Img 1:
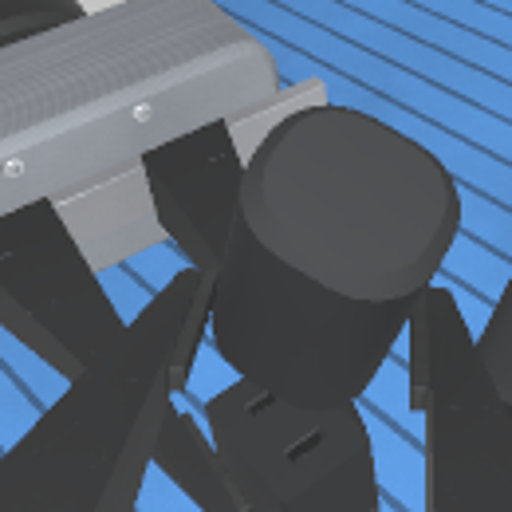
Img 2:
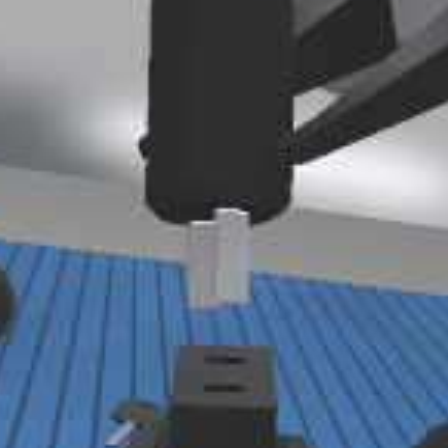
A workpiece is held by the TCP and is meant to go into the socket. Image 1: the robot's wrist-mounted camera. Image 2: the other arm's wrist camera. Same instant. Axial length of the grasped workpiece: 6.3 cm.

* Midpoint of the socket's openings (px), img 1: [285, 421]
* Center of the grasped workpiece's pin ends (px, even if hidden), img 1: [285, 365]
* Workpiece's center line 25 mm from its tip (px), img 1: [308, 307]
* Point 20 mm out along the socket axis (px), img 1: [270, 345]
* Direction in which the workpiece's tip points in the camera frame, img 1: [-0.19, 0.60, 0.78]
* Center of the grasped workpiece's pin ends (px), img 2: [216, 305]
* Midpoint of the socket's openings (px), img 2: [224, 373]
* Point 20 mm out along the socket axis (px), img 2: [228, 273]
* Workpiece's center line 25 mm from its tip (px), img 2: [218, 174]
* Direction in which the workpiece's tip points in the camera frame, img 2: [-0.01, 0.99, -0.12]
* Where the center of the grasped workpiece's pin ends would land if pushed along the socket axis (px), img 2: [213, 372]
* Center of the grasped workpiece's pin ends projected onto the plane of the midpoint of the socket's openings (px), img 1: [295, 415]
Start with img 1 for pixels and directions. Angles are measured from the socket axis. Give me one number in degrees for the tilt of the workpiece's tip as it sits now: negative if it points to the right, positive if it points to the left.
+12°
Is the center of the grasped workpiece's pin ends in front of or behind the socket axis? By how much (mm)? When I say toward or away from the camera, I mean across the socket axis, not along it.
1 mm behind
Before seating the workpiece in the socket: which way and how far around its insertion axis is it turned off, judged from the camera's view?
counterclockwise 25°
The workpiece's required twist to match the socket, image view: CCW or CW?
CW
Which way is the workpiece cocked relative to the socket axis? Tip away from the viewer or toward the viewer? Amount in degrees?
23° away
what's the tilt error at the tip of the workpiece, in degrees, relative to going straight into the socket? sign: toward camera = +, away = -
-23°
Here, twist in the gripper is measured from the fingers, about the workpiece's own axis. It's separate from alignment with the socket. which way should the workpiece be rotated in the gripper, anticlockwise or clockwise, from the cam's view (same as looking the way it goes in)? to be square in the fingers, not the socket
anticlockwise
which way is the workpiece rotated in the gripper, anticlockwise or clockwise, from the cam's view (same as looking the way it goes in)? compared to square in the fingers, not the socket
clockwise
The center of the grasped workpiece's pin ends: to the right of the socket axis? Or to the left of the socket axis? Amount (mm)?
2 mm right
